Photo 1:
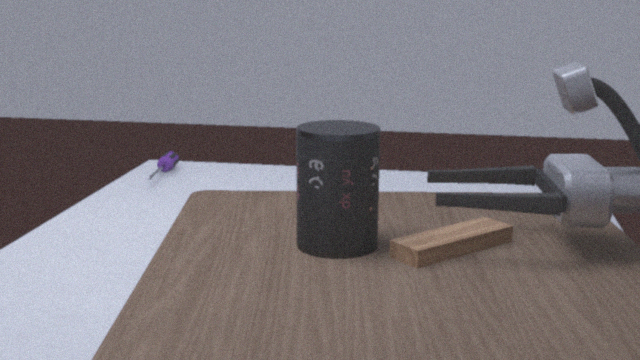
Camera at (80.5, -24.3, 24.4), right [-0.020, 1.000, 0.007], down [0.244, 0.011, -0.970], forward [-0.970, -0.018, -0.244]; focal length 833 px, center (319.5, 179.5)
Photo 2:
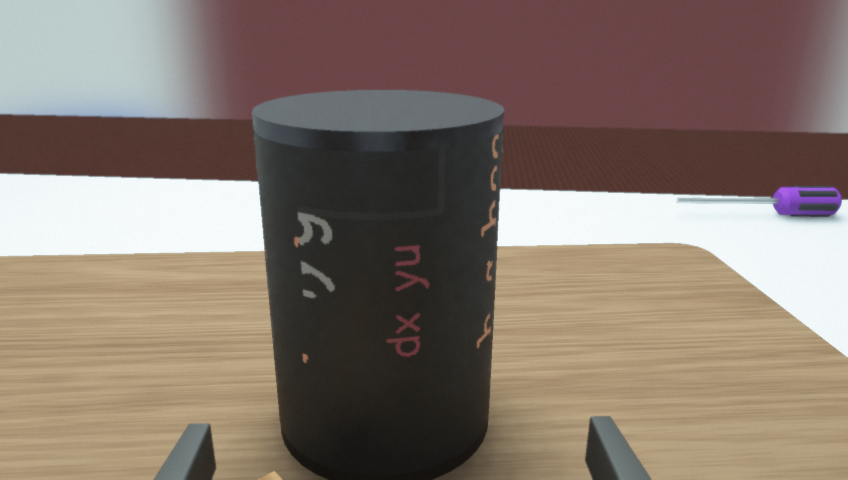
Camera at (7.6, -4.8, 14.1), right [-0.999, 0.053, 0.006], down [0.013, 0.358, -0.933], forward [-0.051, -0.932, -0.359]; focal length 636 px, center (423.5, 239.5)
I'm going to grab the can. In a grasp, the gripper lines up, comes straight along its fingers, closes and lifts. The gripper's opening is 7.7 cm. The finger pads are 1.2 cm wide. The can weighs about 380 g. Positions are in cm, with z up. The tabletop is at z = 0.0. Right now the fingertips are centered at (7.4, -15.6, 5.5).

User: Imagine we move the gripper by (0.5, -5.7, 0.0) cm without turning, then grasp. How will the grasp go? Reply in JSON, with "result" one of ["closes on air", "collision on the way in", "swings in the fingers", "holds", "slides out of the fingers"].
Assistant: {"result": "slides out of the fingers"}

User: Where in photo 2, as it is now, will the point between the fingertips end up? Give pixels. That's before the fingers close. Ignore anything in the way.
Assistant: (380, 314)
